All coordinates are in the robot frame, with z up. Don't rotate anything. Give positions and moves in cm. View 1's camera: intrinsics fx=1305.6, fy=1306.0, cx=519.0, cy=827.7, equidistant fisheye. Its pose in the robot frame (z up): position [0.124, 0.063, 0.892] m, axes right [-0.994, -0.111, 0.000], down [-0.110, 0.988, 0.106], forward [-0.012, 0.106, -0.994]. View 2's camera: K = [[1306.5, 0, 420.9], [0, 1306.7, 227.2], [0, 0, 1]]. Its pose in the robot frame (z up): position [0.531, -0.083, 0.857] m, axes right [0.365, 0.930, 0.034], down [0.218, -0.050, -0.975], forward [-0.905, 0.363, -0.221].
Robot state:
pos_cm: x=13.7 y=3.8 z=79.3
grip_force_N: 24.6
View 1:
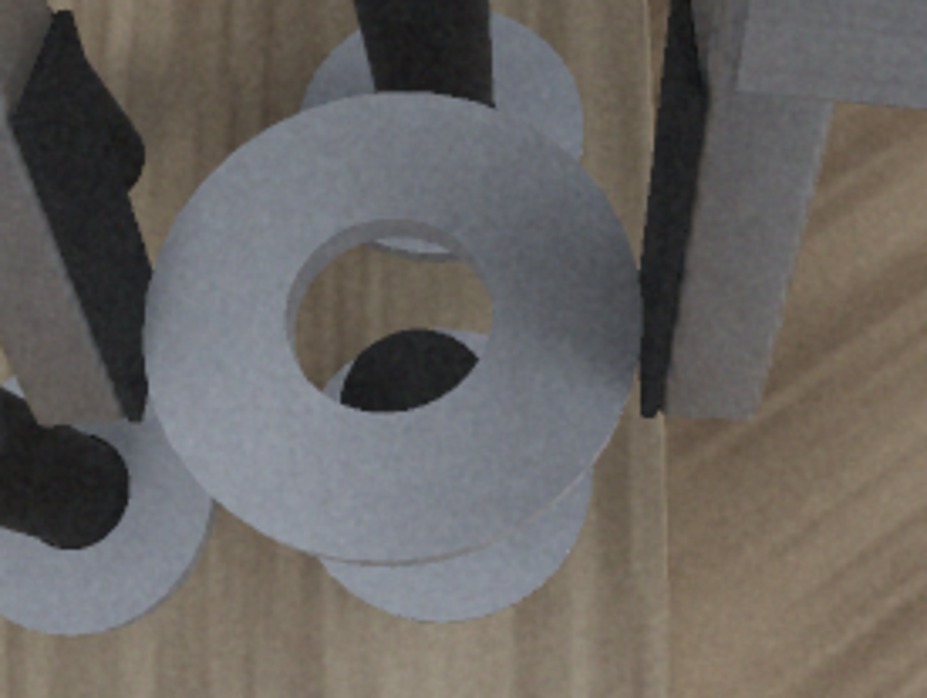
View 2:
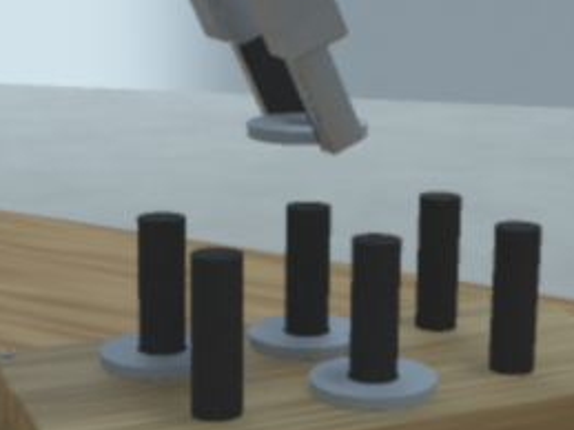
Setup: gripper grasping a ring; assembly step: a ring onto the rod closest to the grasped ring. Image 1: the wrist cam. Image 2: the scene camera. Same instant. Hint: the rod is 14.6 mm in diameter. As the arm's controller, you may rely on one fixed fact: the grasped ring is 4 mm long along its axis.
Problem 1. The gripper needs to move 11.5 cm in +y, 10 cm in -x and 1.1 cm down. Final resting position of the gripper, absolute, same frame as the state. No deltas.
x=3.7 y=15.3 z=78.2
